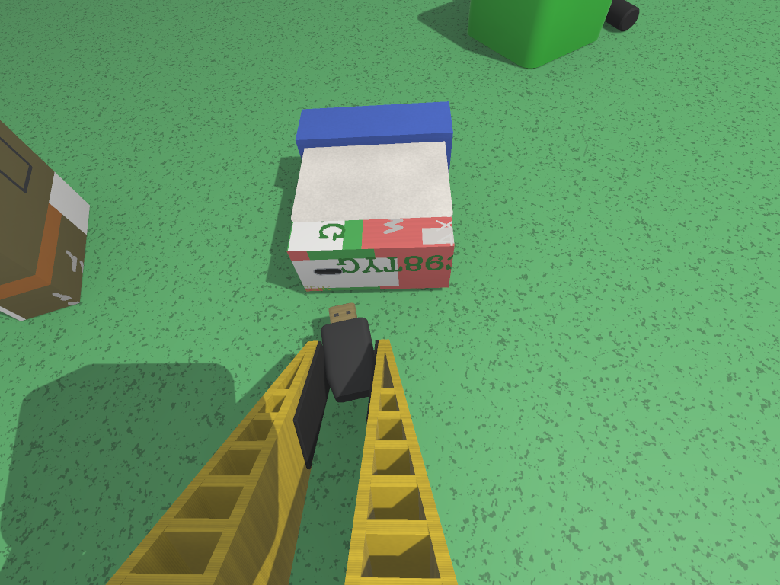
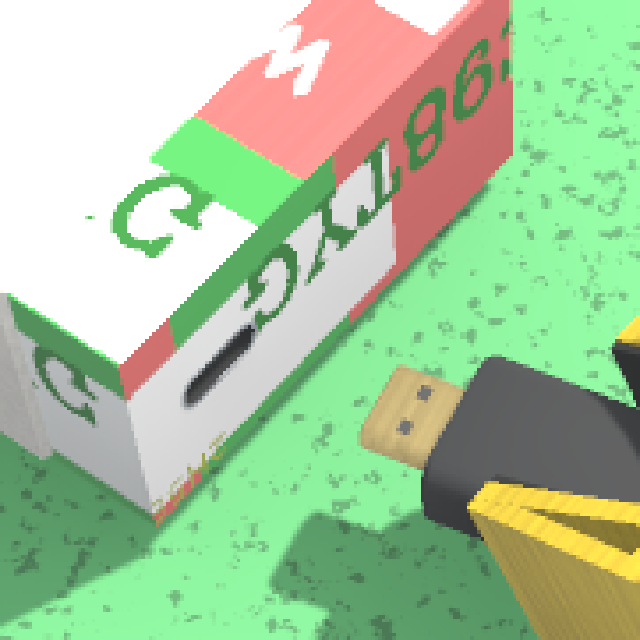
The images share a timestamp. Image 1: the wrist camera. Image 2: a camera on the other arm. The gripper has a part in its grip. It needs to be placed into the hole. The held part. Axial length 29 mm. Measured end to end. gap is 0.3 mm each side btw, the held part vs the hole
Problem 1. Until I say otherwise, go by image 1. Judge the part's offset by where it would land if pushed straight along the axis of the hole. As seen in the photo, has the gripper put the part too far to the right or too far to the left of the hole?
It has put it too far to the right.
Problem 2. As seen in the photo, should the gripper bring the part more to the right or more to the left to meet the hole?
It should bring it more to the left.
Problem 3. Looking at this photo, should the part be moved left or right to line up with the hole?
It should be moved left.
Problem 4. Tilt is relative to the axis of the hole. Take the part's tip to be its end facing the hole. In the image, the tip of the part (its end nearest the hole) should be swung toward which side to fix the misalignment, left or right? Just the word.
right
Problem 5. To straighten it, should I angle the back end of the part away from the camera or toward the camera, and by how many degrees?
Away from the camera, 2 degrees
